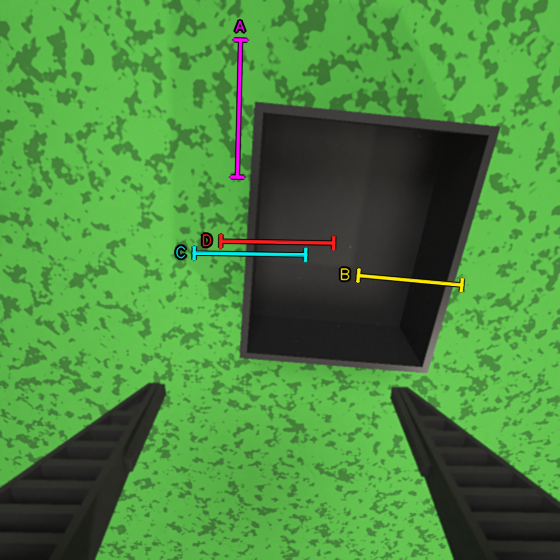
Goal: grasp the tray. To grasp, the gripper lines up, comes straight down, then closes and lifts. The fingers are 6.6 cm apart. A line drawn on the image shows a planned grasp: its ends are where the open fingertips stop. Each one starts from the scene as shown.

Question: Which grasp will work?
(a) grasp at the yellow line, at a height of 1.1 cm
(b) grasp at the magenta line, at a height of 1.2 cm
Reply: (a)

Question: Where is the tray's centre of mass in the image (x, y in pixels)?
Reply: (344, 239)
